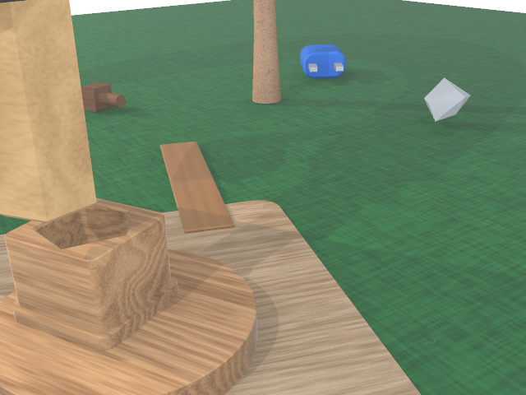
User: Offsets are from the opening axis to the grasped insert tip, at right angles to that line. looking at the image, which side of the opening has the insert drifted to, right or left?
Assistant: left
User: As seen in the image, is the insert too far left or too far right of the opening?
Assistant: Too far left
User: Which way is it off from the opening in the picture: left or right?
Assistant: Left
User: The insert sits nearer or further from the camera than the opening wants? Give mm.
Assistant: Nearer, 8.9 mm.
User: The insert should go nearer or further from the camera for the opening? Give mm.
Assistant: Further, 8.9 mm.
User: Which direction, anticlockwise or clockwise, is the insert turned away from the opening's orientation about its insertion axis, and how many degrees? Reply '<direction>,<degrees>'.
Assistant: anticlockwise,25.7
